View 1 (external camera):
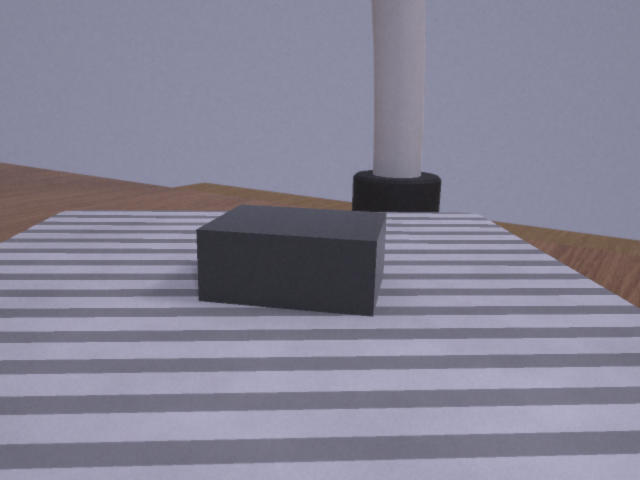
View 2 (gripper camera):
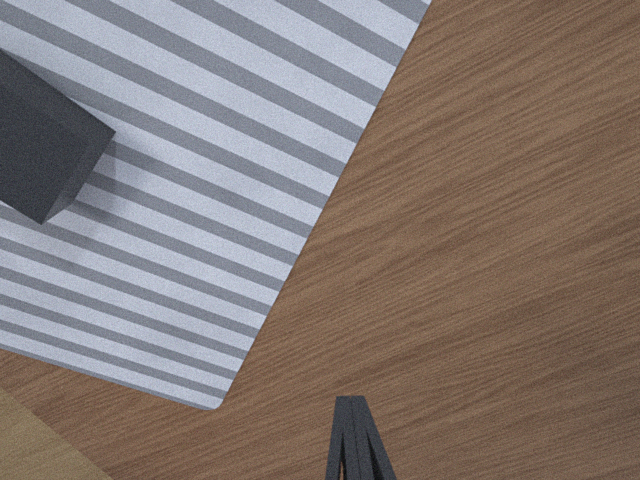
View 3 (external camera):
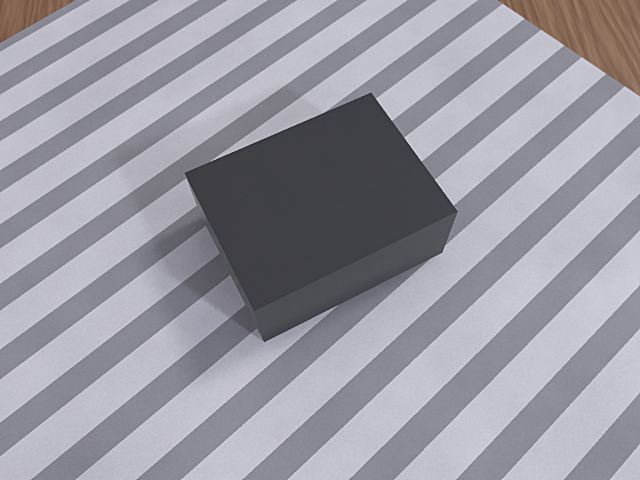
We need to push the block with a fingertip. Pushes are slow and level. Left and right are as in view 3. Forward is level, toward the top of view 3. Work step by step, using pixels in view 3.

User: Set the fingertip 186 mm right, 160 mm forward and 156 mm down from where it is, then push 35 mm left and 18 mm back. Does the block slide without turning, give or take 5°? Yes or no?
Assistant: Center of mass: (318, 214)
Path: (501, 194) to (416, 236)
Looking along the push, its line passes 28 mm left of the center of mass.
Pushing on the left turns it clockwise.
Answer: No
